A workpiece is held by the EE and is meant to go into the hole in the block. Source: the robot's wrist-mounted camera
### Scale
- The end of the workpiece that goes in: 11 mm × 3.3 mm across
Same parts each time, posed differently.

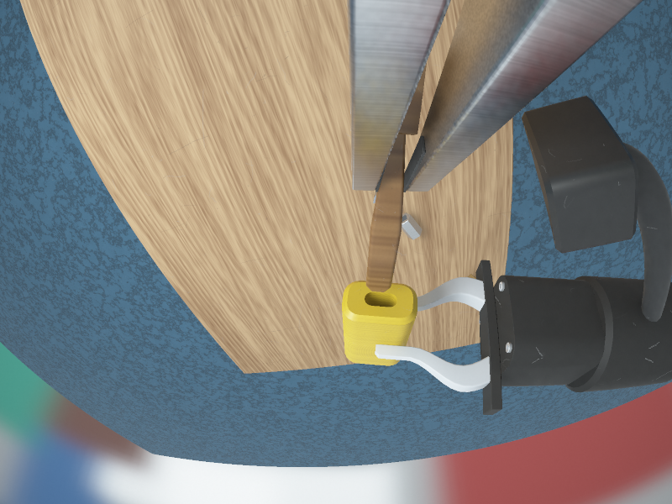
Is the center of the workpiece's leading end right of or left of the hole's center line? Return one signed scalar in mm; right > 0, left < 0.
-1.9
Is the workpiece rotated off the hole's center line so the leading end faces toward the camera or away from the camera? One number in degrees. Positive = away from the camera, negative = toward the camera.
-2
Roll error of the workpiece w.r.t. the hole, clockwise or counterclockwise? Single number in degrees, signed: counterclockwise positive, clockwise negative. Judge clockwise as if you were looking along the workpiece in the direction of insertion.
+1
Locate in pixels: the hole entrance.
[380, 299]

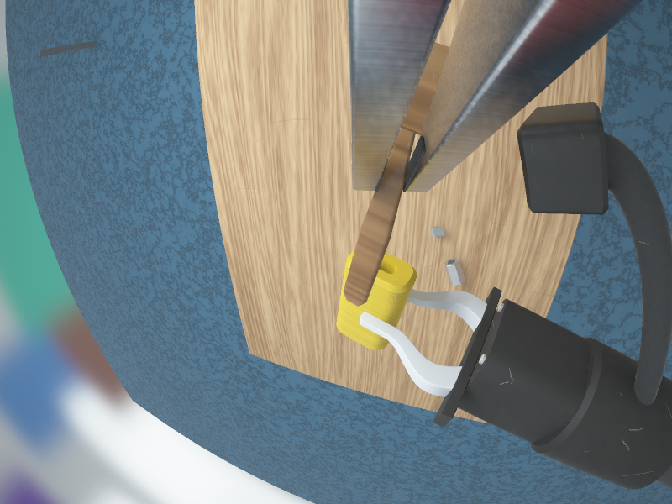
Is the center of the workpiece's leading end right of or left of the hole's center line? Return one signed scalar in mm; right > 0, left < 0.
-9.2
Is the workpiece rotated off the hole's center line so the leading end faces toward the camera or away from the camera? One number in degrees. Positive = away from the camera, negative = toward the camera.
-3
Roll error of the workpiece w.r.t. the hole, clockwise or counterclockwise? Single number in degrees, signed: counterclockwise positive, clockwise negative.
+2
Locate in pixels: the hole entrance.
[383, 264]

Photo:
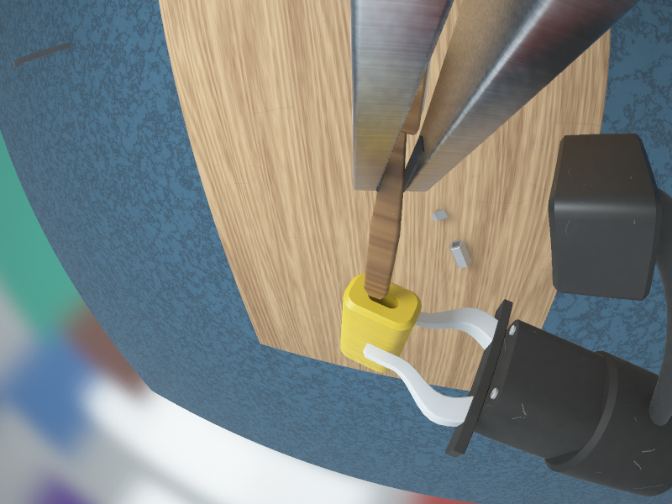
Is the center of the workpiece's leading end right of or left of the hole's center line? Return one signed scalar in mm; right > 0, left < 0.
-4.0
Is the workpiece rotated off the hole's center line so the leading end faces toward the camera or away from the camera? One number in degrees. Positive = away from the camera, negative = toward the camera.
-3
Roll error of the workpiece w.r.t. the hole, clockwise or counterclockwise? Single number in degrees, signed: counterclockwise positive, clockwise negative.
+3
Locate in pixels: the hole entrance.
[383, 298]

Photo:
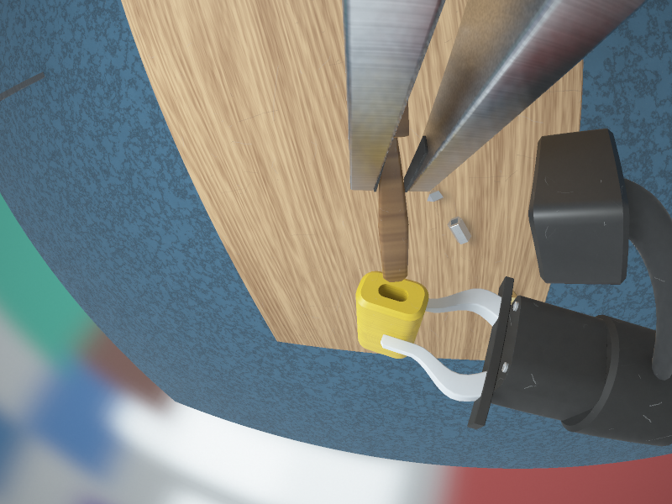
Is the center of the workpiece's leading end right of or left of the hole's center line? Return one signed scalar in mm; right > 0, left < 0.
+0.2
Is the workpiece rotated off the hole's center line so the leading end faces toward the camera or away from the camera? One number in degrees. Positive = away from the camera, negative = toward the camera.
+2
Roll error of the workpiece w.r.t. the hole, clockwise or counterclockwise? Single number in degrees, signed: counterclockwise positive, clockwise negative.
+22
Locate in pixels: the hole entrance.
[393, 292]
